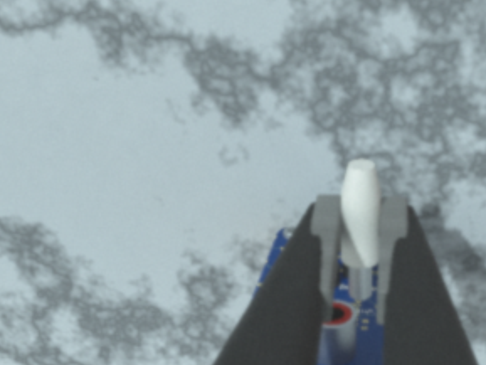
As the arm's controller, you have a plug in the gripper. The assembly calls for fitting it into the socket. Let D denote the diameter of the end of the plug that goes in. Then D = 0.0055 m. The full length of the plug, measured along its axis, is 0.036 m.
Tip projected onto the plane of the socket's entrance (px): [360, 315]
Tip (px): [360, 296]
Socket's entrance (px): [332, 313]
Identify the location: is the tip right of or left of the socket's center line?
Right
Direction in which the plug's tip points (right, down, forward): [-0.02, 0.87, 0.49]
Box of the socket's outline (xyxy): [320, 306, 345, 321]
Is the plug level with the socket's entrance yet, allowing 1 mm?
No
